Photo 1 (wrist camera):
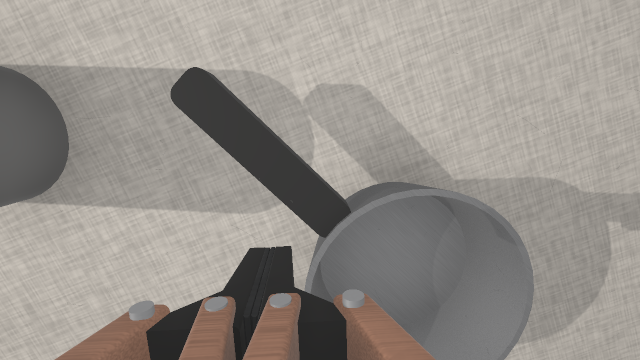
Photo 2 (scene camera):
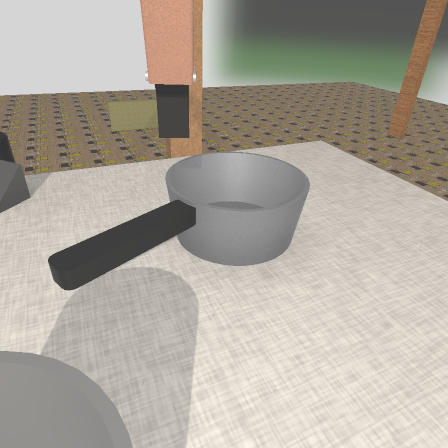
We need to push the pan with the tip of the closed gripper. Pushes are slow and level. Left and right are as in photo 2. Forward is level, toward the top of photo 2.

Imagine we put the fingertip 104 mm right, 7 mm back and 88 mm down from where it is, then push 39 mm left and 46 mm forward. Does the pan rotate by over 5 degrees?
No.
